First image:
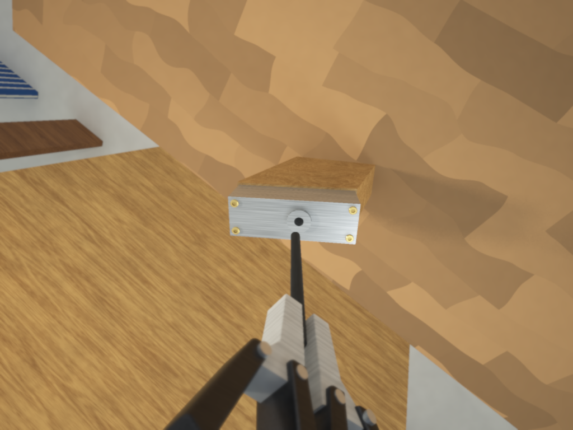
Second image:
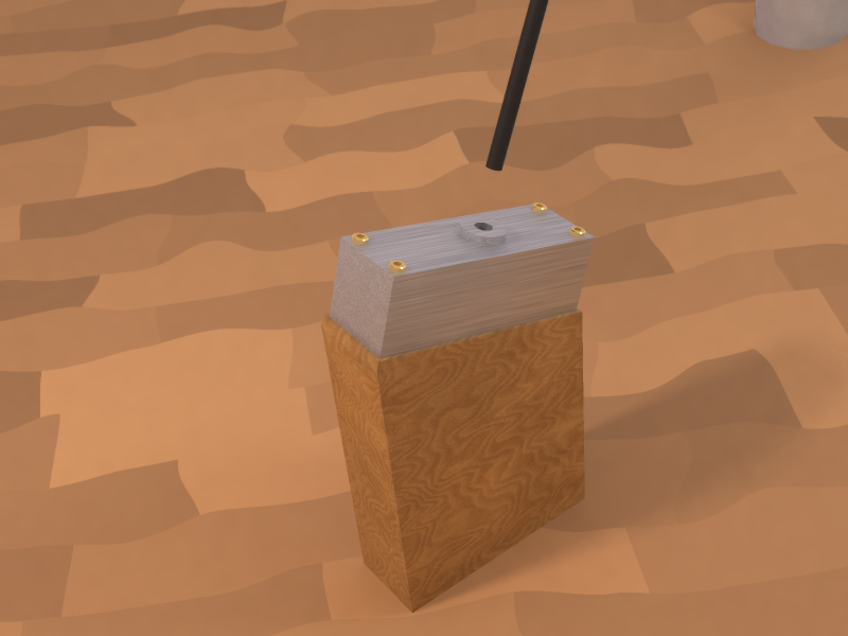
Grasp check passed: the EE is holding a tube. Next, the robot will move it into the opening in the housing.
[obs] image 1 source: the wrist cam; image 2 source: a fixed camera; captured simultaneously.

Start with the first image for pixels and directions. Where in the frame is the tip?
x=295, y=235
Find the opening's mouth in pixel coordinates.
x=298, y=221
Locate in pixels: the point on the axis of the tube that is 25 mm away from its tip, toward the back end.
x=295, y=252
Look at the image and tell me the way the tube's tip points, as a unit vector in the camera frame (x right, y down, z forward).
[0.02, -0.38, 0.93]
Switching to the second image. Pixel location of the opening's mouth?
x=483, y=226
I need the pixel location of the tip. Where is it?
x=493, y=167
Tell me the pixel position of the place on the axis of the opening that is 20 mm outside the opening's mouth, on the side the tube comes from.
x=492, y=182
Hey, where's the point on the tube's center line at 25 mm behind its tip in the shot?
x=509, y=109
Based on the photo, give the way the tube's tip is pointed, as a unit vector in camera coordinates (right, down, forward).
[-0.23, 0.88, 0.41]
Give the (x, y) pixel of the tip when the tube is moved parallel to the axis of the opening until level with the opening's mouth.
x=481, y=226
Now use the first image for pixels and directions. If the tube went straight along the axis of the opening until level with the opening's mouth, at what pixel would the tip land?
x=297, y=221
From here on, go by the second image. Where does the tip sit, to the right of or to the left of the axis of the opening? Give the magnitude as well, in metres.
0.0007 m left
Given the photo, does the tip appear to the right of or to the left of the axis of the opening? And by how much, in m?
0.0007 m left
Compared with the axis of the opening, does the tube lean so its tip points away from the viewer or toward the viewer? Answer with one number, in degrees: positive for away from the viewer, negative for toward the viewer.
-4
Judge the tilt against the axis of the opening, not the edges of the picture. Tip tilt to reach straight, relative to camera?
4° away from the camera.
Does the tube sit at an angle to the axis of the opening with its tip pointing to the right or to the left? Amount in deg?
4 degrees left
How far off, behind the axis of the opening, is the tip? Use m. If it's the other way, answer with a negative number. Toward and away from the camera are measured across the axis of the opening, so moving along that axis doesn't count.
-0.0006
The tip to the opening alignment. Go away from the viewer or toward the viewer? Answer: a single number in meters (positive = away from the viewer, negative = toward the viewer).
0.0006
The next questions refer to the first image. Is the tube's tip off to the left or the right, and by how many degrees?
The left, 5°
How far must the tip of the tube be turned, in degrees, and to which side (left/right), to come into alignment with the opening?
5 degrees, right
